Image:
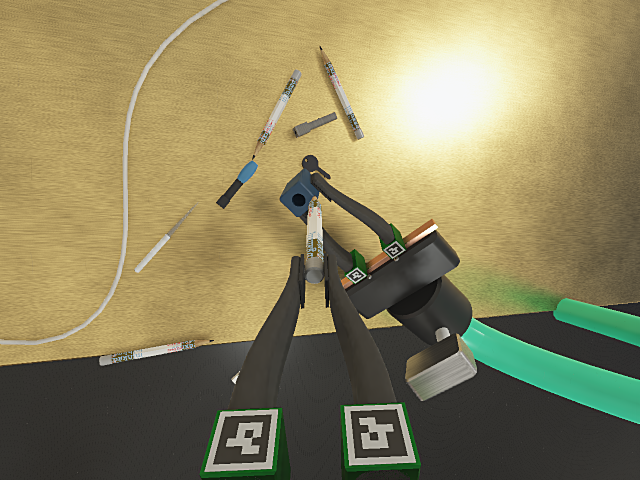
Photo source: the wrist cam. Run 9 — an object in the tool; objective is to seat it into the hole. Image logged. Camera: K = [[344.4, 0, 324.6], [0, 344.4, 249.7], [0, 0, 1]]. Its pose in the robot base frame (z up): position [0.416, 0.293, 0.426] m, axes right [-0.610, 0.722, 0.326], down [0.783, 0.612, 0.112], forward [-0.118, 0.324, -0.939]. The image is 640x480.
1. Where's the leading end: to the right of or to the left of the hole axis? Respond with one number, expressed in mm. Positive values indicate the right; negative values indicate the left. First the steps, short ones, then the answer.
Leading end at [314, 195], hole at [298, 200]
Gap along the axis ≈ 0.2 mm
Pushed straight in, it lands at [314, 195]
Its miss has a component of 13.6 px to the right
Scale that way ≈ 1.24 px/mm
Offset = 13.6 / 1.24 = 11.0 mm
Answer: +11.0
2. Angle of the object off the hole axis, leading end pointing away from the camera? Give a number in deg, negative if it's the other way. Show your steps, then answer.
Leading end at [314, 195]
50 mm back along its center line: [314, 220]
If it were straight, that would be at [306, 223]
The difference has a component of 5.2 px nearer to the camera
At about 1.31 px/mm, that's 5.2 / 1.31 = 4.0 mm
Its tail end leans asin(4.0 / 50) = 5° that way, so its leading end points further from the camera
Answer: +5
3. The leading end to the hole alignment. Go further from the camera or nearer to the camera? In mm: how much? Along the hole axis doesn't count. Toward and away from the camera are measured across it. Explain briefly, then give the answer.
Leading end at [314, 195], hole at [298, 200]
Gap along the axis ≈ 0.2 mm
Pushed straight in, it lands at [314, 195]
Its miss has a component of 9.6 px nearer to the camera
Scale that way ≈ 1.14 px/mm
Offset = 9.6 / 1.14 = 8.4 mm
Answer: 8.4 mm further
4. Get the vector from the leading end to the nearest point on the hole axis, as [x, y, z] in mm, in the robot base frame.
[10.1, -6.4, -7.0]
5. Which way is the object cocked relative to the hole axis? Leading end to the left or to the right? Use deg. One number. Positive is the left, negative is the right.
+5
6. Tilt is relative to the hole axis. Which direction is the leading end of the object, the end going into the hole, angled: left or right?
left
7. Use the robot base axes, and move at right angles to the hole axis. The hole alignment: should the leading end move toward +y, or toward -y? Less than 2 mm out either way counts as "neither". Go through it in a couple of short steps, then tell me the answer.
Move to the right ≈ -11.0 mm, along [-0.34, 0.91, 0.25]
Move further from the camera ≈ 8.5 mm, along [0.76, 0.42, -0.50]
y: -11.0 × 0.91 + 8.5 × 0.42 = -6.4 mm
Answer: -y
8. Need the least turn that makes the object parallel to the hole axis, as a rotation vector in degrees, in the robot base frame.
[2, 6, -1]
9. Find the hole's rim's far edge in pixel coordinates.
[296, 206]
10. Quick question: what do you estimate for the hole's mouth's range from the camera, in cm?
28.4 cm
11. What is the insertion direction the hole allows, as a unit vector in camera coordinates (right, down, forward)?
[0.08, -0.52, 0.85]
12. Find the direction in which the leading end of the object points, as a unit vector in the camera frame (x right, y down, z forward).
[-0.03, -0.48, 0.88]
